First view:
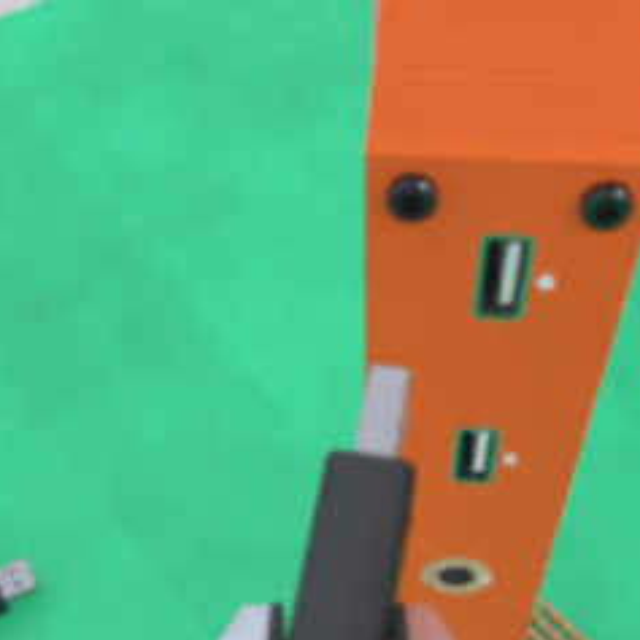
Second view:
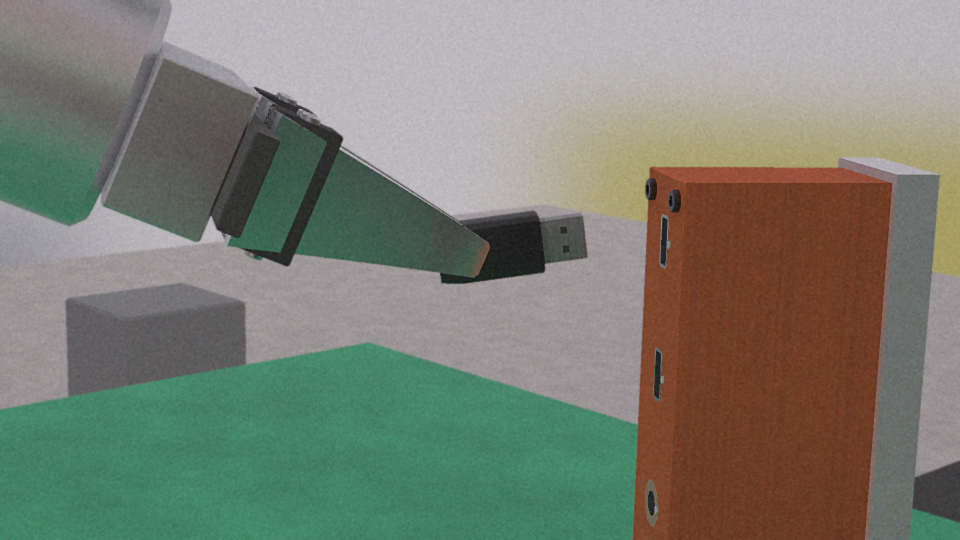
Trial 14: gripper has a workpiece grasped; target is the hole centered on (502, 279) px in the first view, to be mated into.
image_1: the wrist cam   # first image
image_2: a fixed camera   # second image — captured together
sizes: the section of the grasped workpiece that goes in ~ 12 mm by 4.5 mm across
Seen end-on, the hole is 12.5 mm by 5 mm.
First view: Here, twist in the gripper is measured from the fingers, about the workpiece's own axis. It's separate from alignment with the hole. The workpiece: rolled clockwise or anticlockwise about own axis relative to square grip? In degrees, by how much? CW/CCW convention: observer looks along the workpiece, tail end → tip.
anticlockwise, 1°
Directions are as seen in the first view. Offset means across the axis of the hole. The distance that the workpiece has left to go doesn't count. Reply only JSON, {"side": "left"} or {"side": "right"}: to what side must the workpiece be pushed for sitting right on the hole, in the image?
{"side": "right"}
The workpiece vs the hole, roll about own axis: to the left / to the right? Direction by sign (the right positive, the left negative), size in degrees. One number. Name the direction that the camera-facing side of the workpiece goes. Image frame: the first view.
1
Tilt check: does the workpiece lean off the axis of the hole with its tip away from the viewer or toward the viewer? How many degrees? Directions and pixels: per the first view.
toward, 9°
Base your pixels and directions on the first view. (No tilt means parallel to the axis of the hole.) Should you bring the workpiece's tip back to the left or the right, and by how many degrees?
The left, 7°
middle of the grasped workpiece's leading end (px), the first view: x=389, y=393
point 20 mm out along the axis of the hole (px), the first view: x=500, y=406
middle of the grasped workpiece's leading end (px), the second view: x=584, y=235
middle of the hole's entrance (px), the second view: x=664, y=241
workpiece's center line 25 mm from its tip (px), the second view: x=493, y=247
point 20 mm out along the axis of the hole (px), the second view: x=590, y=241
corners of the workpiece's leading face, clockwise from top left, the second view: x=581, y=212, x=583, y=215, x=588, y=258, x=586, y=254
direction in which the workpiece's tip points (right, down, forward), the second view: [0.99, -0.14, 0.03]
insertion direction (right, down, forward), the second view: [0.99, -0.01, 0.16]
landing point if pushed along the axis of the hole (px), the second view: x=650, y=234
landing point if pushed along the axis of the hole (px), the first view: x=398, y=277
